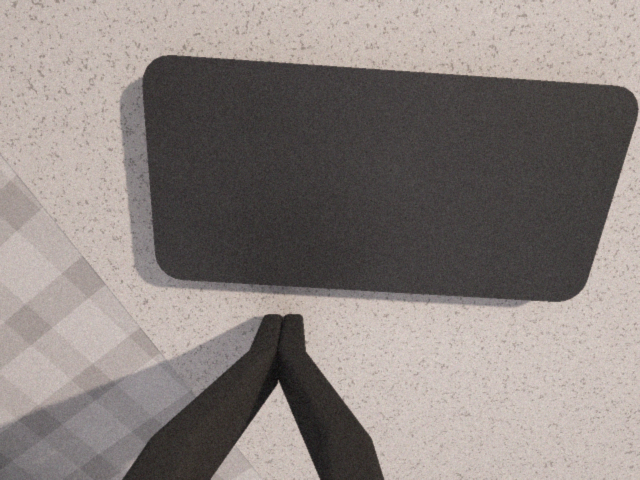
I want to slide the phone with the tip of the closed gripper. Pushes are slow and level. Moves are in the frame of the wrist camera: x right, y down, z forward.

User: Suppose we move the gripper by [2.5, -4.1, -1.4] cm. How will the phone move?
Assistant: It slides along with almost no turn.
